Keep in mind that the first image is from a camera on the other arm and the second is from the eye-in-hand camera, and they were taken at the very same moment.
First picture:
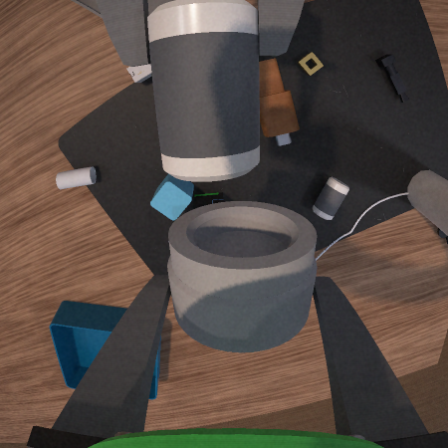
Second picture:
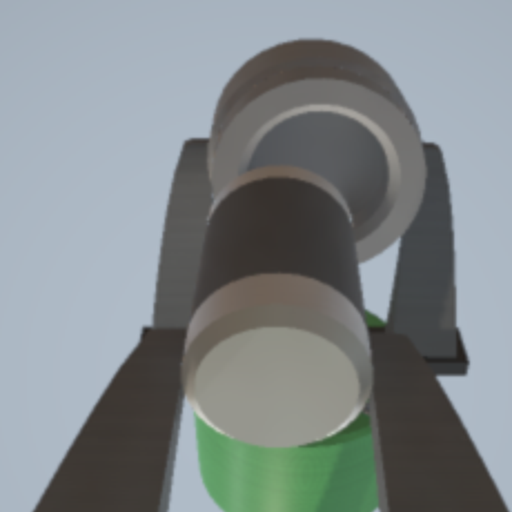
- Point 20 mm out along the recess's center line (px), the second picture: [327, 227]
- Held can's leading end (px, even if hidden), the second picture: [280, 225]
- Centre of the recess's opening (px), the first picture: [242, 228]
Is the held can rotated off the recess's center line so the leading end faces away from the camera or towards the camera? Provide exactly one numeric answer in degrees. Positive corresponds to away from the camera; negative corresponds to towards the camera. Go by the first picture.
2
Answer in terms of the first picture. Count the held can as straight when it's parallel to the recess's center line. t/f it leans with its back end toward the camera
true
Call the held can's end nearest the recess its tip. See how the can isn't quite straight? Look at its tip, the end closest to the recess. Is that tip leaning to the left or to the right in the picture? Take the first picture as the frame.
Right
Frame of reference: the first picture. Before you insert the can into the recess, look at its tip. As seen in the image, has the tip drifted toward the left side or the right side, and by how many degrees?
The right side, 2 degrees
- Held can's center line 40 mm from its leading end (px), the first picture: [202, 21]
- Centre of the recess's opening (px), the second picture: [319, 181]
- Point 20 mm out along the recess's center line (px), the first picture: [243, 163]
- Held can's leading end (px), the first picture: [211, 168]
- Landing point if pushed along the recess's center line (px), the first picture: [213, 228]
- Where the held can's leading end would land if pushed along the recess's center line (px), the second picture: [277, 182]
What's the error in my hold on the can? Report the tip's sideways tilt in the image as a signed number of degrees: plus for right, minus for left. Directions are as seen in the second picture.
2°
